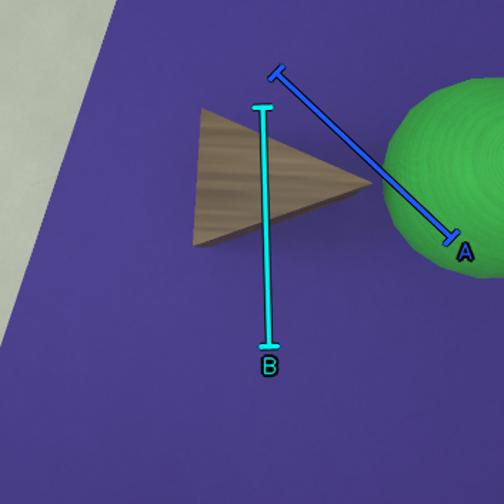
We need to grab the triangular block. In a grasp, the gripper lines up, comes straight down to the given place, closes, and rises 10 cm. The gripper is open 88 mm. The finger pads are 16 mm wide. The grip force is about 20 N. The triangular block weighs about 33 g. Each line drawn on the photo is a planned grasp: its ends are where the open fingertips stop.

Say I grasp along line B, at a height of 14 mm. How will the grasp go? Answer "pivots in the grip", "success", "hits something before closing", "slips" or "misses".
success
